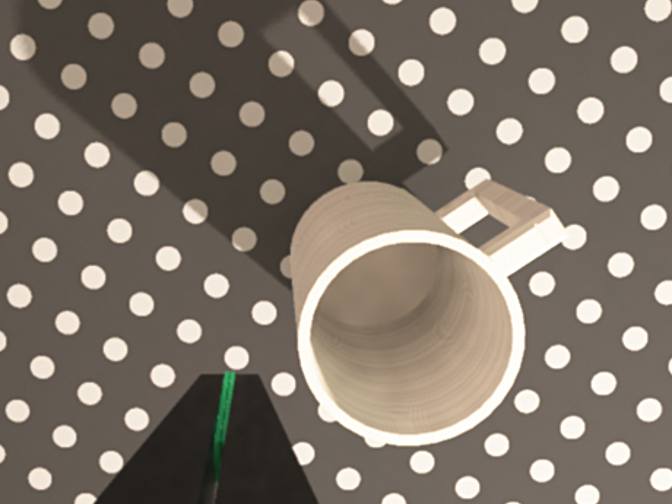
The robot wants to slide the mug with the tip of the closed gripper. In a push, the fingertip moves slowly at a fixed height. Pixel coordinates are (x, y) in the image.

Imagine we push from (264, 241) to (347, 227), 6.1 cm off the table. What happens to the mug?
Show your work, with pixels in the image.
In the image, it goes mostly right.
The center of mass is at (394, 277). Projected to the push's height, it's at (402, 291).
The push's line passes above the center of mass.
Pushing right, above the center of mass, turns it clockwise.
Answer: It slides, and turns clockwise by about 20° (seen from above).
